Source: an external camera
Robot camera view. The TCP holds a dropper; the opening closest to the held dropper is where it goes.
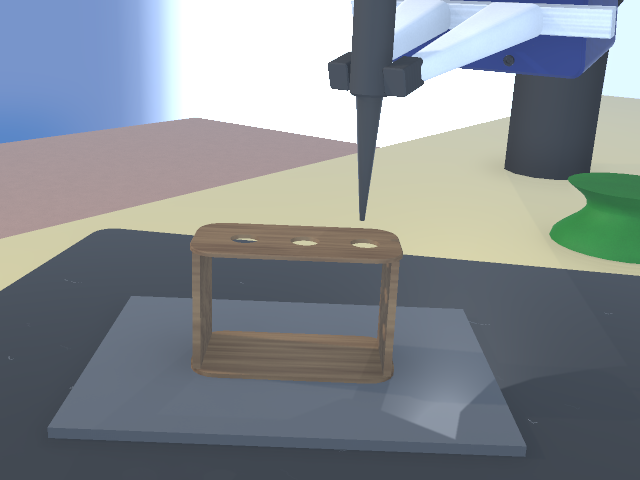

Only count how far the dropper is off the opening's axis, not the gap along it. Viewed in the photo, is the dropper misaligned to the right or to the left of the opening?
Left

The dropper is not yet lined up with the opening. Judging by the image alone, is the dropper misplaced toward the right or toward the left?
Toward the left

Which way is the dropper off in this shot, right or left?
It's off to the left.

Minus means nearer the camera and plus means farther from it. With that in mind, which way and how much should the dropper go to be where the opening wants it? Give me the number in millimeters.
-7.1 mm

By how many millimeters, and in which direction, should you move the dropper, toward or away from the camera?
7.1 mm toward the camera
